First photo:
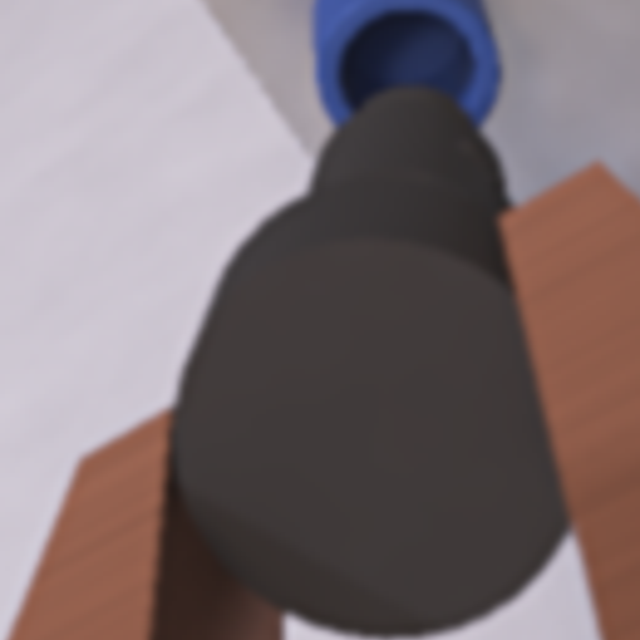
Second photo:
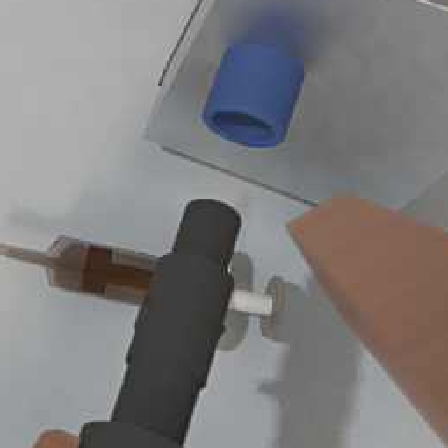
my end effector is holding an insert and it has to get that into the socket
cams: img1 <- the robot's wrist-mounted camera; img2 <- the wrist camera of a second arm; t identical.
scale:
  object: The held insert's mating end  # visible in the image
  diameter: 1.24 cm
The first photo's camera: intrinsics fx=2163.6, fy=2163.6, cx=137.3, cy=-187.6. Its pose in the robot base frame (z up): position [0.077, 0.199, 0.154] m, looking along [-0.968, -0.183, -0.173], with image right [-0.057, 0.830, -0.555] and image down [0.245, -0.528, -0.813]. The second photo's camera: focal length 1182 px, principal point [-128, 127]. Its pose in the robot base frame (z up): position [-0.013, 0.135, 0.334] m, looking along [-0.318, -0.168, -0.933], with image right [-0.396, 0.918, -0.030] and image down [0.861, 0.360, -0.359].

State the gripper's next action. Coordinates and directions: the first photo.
Swing the insert's back end 4° right and 10° away from the camera, pivoting on its leading end. Move the insert 0.7 mm right and 1.6 mm away from the camera. Then slide it straight in.
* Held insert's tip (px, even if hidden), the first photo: [414, 150]
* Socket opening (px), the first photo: [408, 75]
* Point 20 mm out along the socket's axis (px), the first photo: [422, 153]
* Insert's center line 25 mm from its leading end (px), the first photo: [404, 224]
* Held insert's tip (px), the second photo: [213, 213]
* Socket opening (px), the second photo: [242, 128]
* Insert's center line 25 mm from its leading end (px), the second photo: [184, 310]
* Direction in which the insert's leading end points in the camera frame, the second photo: [0.39, -0.78, 0.49]
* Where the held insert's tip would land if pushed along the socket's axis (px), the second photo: [244, 125]
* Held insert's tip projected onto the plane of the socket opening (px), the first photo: [399, 62]
